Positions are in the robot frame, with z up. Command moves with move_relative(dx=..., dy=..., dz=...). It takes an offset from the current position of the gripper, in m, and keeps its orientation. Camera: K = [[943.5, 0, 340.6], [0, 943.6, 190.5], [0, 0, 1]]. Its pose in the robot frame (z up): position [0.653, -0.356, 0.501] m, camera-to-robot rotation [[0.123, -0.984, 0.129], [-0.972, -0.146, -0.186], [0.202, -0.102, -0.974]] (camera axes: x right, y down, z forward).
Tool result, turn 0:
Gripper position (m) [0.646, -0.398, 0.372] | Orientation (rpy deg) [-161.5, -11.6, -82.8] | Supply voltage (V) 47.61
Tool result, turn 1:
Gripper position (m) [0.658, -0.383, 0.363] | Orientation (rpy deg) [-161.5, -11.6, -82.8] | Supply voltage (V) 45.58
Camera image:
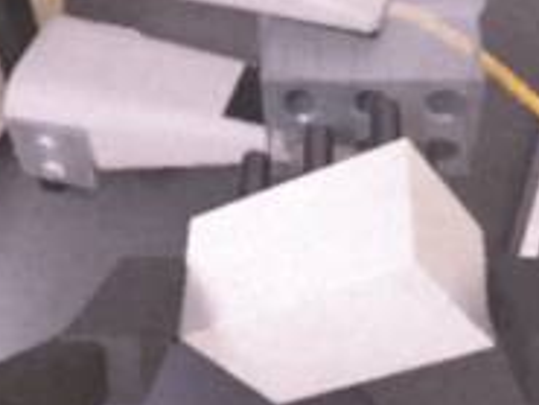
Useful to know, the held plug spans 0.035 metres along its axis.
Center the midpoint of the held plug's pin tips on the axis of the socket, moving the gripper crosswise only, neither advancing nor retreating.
move_relative(dx=-0.001, dy=-0.006, dz=-0.001)
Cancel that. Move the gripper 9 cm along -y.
move_relative(dx=0.000, dy=-0.090, dz=0.000)
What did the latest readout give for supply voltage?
45.58 V
